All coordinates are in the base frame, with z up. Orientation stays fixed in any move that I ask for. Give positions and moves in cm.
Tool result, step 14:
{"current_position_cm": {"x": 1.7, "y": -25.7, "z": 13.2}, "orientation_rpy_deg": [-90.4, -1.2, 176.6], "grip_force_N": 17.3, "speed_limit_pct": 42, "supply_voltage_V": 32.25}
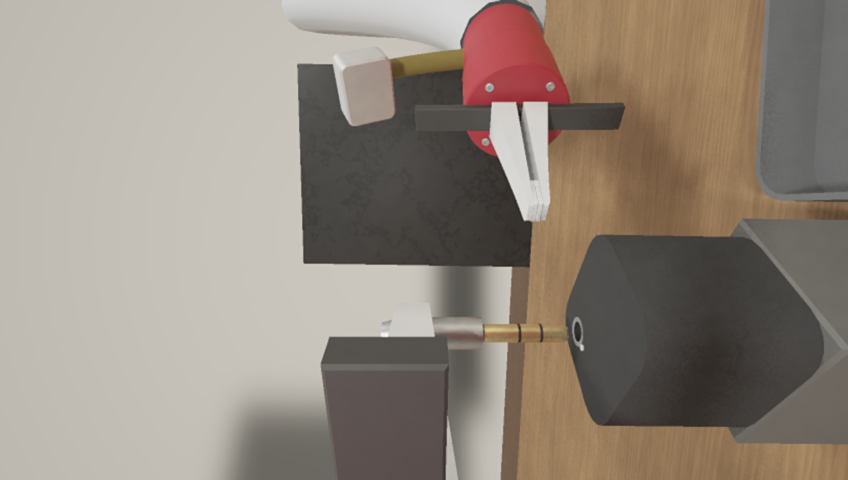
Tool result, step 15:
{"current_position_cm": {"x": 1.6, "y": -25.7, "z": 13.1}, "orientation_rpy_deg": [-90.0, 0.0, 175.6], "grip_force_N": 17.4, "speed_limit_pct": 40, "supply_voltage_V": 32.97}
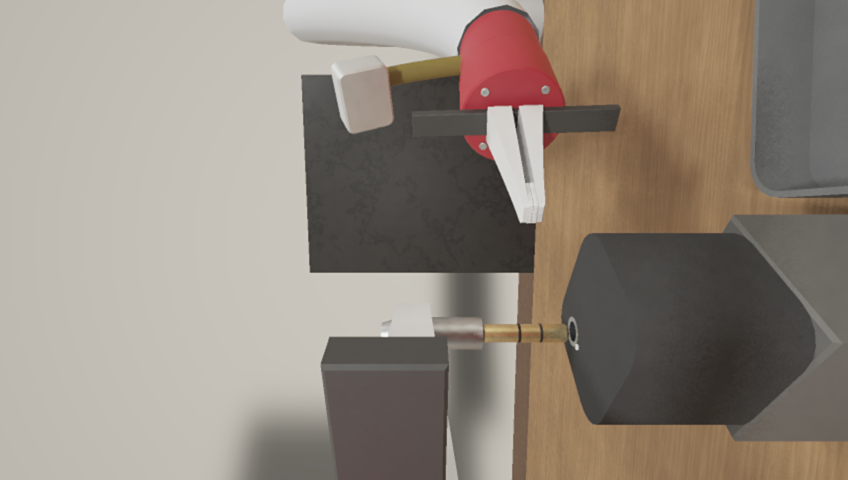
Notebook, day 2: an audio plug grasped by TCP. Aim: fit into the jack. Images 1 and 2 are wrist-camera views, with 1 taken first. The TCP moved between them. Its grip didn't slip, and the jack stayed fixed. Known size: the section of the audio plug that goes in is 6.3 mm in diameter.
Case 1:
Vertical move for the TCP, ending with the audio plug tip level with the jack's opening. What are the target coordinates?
{"x": 1.6, "y": -25.7, "z": 13.0}

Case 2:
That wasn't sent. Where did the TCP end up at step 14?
{"x": 1.7, "y": -25.7, "z": 13.2}

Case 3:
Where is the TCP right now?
{"x": 1.6, "y": -25.7, "z": 13.1}
